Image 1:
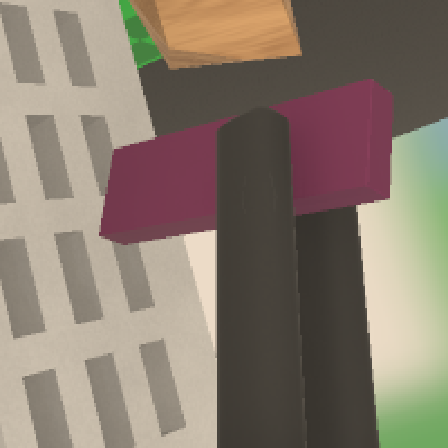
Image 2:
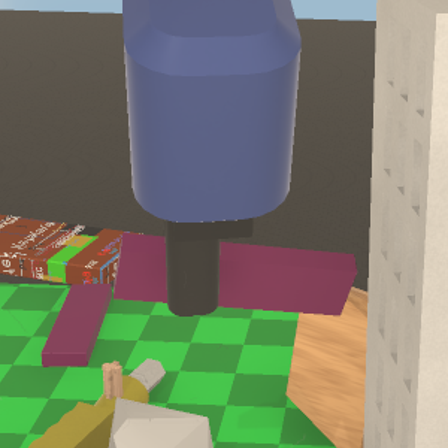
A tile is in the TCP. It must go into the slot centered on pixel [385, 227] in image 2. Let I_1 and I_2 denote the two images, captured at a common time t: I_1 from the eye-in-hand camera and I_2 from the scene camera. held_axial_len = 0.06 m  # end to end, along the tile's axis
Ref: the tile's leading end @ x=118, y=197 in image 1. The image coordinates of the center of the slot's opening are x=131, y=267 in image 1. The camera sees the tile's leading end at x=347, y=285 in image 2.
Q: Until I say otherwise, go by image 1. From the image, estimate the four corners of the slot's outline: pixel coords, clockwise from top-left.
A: x=108, y=226, x=133, y=224, x=154, y=306, x=130, y=312
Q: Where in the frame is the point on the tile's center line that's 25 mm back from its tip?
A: x=212, y=175
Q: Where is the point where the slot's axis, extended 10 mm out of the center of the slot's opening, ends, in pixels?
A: x=163, y=253
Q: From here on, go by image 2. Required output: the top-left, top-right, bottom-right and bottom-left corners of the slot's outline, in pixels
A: x=383, y=192, x=389, y=201, x=387, y=262, x=381, y=251
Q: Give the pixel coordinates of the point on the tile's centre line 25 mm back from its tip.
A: x=255, y=277
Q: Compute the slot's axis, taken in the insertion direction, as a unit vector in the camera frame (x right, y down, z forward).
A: [0.97, -0.05, 0.22]
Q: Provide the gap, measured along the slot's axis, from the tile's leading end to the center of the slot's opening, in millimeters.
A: 13 mm
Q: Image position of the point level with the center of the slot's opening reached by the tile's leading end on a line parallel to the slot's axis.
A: x=393, y=281
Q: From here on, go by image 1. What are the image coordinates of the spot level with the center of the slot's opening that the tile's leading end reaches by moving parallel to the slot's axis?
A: x=78, y=217
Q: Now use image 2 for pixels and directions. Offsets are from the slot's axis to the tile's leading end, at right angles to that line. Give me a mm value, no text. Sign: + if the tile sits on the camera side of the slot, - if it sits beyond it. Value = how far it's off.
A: 4
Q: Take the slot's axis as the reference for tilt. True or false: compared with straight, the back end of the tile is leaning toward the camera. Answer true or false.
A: true
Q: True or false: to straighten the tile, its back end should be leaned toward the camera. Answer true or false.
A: false
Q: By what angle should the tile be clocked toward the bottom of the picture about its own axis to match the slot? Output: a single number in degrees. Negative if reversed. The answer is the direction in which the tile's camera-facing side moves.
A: -21.8
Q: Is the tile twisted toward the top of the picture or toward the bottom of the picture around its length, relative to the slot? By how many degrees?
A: Down, 21.8°
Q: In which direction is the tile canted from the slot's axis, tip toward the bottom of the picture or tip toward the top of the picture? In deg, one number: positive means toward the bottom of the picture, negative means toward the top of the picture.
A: 9.2
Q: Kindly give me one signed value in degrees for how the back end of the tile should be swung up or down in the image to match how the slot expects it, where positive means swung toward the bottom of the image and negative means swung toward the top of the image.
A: +9.2°
